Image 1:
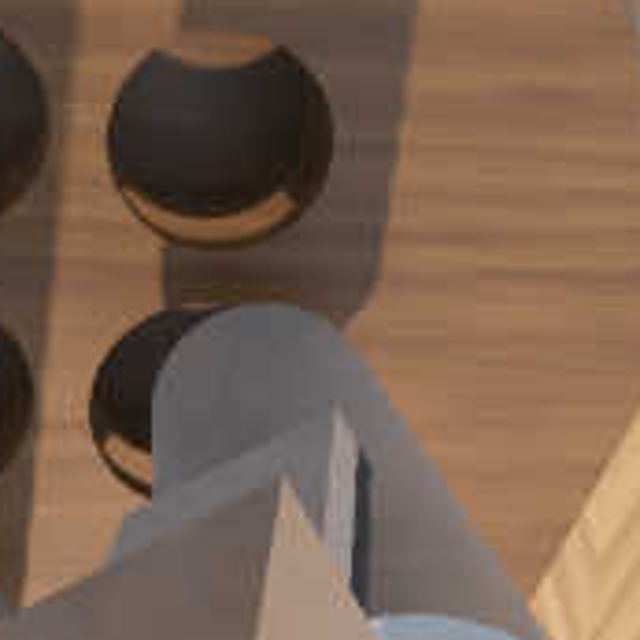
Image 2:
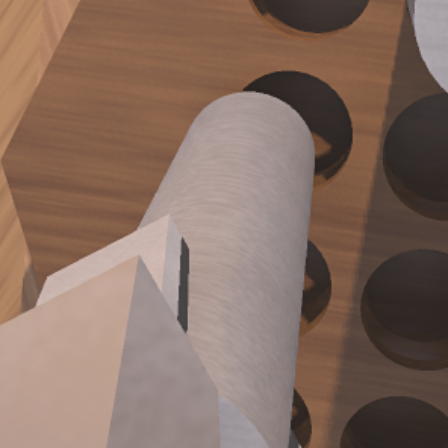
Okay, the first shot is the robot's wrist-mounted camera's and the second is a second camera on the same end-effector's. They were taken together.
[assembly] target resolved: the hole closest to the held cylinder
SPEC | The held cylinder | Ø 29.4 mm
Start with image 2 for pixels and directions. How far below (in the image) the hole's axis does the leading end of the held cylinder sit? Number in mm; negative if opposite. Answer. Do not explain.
3
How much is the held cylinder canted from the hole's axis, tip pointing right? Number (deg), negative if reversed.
-3
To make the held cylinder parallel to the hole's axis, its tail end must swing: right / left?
Left
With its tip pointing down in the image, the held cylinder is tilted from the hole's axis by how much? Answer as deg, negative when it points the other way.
-7
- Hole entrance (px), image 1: (199, 407)
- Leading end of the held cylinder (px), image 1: (264, 413)
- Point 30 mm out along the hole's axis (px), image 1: (223, 495)
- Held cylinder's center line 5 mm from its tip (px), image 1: (267, 422)
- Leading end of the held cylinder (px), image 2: (249, 155)
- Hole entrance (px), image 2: (288, 134)
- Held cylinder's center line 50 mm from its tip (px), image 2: (222, 247)
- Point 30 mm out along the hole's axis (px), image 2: (272, 160)
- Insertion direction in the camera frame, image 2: [0.18, -0.17, 0.97]
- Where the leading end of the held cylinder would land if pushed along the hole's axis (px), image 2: (256, 145)
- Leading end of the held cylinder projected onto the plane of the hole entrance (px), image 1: (253, 383)
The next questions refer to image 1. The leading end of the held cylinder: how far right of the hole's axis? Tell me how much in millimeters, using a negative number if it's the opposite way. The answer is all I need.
8
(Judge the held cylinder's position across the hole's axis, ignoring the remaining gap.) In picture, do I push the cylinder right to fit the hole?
No
